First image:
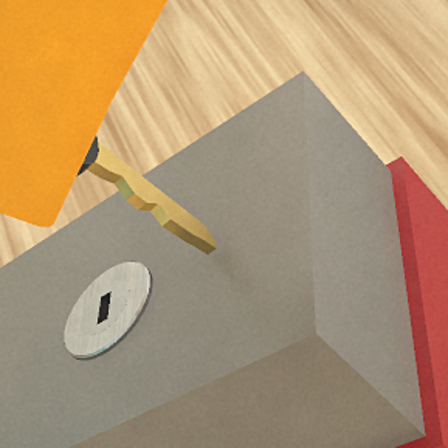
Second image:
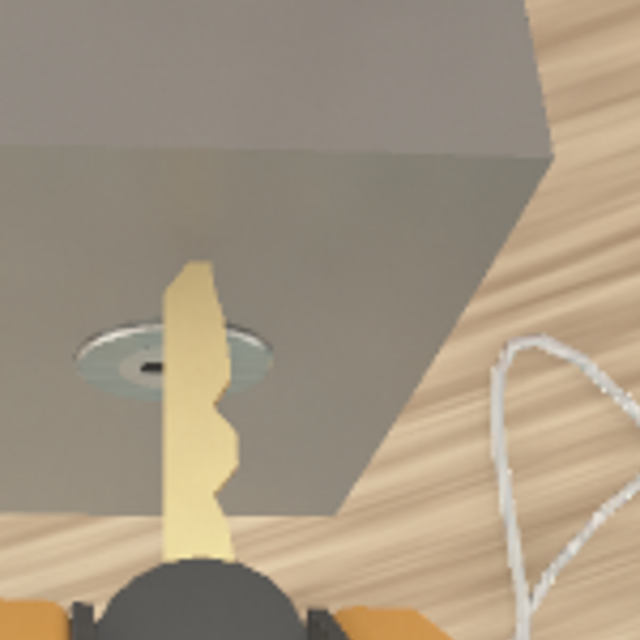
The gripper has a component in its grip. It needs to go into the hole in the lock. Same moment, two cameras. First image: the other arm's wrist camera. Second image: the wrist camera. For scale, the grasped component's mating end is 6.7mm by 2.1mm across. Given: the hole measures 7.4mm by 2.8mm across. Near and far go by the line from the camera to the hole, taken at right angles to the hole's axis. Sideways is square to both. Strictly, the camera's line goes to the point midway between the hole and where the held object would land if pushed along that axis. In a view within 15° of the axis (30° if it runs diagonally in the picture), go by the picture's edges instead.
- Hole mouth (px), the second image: (174, 367)
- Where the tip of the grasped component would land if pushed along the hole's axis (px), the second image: (199, 263)
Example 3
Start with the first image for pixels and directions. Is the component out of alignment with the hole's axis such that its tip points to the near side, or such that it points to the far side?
Near side
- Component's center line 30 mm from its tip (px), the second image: (200, 579)
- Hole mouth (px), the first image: (104, 307)
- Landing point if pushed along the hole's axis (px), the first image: (212, 248)
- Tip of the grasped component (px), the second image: (199, 265)
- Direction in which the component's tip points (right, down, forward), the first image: [0.76, 0.49, 0.42]
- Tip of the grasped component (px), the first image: (211, 248)
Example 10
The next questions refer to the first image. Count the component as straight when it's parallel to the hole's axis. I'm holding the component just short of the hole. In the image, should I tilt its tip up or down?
Down
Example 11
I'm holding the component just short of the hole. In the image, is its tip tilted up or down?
Up
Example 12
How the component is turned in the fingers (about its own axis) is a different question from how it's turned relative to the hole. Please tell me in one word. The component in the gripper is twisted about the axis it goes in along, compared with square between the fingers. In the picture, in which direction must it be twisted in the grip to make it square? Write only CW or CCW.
CW
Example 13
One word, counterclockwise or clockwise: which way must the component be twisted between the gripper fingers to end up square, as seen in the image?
clockwise
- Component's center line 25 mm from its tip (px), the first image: (107, 167)
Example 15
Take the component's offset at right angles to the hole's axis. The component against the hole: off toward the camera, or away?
toward the camera
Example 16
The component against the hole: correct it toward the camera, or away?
away
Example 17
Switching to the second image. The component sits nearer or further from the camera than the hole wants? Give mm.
Nearer, 26.1 mm.
